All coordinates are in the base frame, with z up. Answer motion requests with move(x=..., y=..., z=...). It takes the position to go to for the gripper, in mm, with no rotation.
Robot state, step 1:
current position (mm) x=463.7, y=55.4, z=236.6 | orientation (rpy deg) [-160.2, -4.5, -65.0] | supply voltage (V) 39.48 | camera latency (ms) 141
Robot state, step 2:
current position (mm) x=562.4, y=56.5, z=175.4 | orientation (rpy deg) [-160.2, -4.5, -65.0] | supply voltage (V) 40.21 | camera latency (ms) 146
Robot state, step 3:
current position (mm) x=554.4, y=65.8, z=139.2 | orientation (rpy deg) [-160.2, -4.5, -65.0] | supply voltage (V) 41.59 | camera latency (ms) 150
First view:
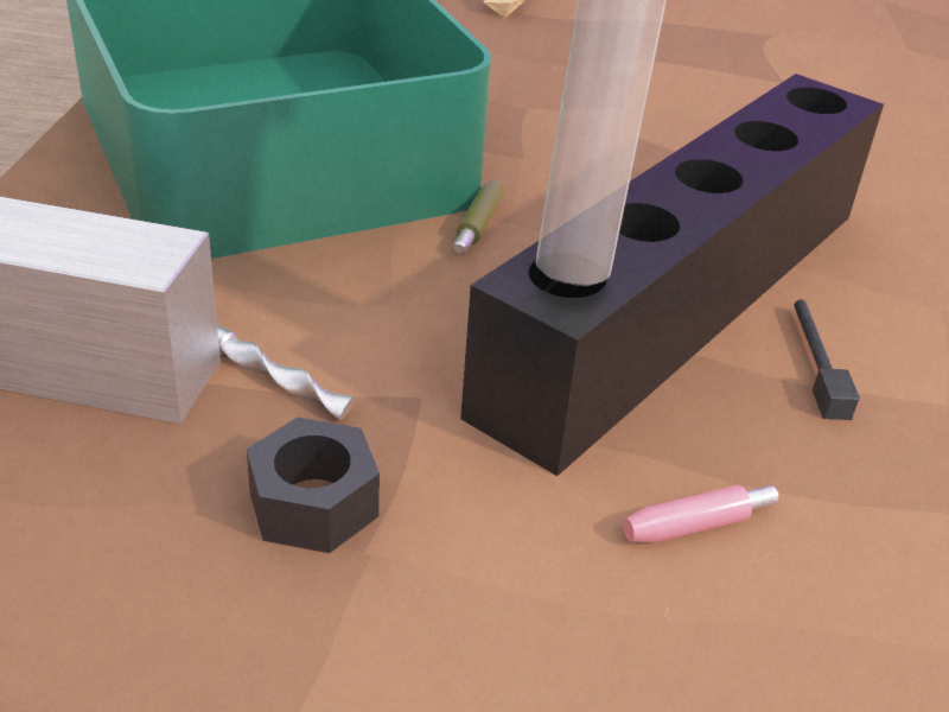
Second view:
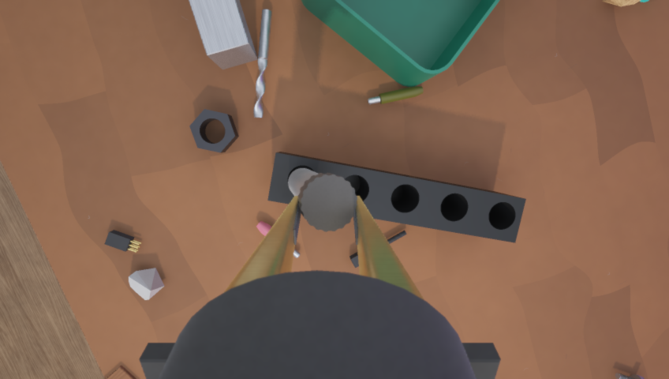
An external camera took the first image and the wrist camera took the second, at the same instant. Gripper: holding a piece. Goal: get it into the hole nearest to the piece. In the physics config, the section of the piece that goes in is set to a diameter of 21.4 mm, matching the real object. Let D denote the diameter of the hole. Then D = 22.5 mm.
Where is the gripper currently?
x=554.4, y=65.8, z=139.2

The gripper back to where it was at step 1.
move(x=463.7, y=55.4, z=236.6)
